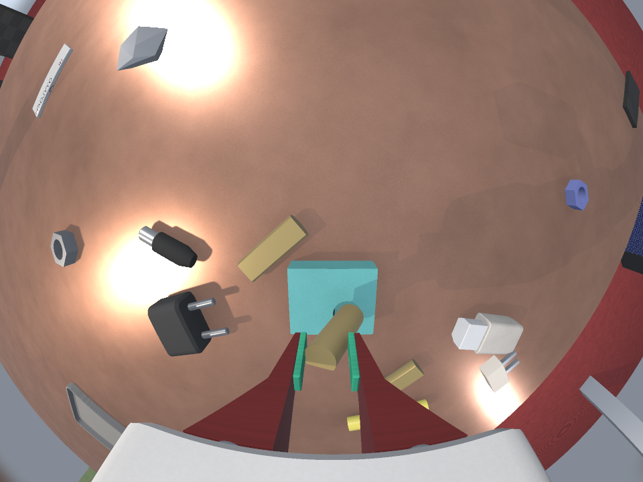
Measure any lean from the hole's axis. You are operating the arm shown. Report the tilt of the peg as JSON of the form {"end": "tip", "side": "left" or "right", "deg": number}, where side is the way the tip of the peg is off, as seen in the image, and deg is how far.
{"end": "tip", "side": "right", "deg": 22}

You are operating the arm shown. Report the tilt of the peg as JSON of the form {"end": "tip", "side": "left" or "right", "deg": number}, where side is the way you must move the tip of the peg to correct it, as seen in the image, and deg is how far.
{"end": "tip", "side": "left", "deg": 22}

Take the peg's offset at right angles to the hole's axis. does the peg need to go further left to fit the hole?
yes

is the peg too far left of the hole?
no

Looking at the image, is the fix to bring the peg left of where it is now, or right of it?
The fix is to bring it left.
